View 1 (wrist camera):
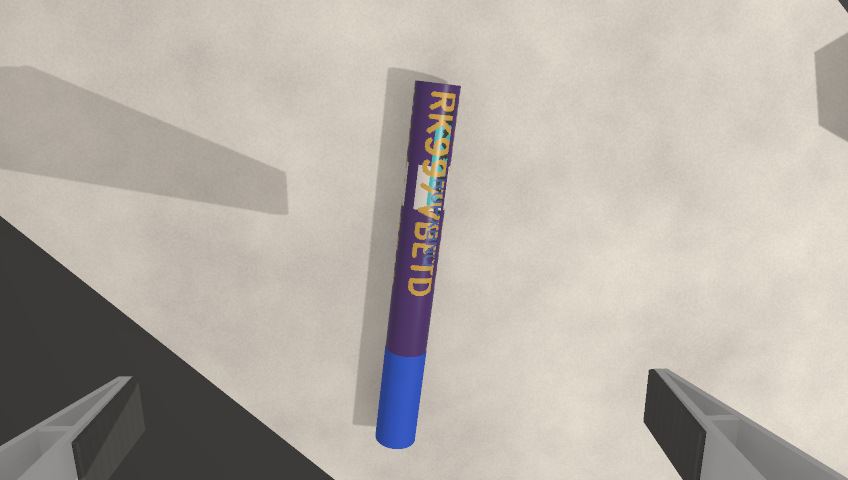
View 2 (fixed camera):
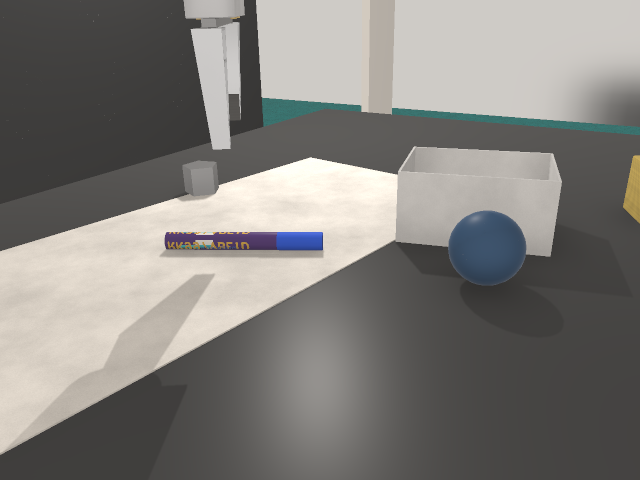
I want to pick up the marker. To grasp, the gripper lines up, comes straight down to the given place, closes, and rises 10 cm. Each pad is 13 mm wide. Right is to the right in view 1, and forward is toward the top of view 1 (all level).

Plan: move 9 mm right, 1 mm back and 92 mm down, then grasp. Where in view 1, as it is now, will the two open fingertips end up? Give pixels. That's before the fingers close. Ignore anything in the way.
(277, 271) and (572, 267)

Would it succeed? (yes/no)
no

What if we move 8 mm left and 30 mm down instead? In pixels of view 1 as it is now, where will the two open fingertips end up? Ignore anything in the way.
(162, 341) and (571, 335)

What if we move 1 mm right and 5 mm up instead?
(137, 415) and (660, 407)

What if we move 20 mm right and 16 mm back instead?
(243, 467) and (727, 458)

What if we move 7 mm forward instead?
(137, 372) and (648, 365)
